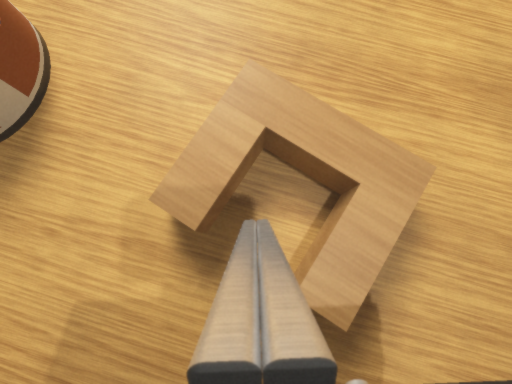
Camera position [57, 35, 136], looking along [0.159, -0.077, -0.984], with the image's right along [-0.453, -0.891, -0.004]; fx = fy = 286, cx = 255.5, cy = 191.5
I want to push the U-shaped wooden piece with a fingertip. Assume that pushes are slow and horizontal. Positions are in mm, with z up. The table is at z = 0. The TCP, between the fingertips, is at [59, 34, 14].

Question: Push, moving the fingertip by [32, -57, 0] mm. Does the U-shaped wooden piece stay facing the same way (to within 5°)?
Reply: Yes

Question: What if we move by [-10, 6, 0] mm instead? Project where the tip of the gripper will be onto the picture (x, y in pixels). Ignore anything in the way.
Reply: [254, 264]
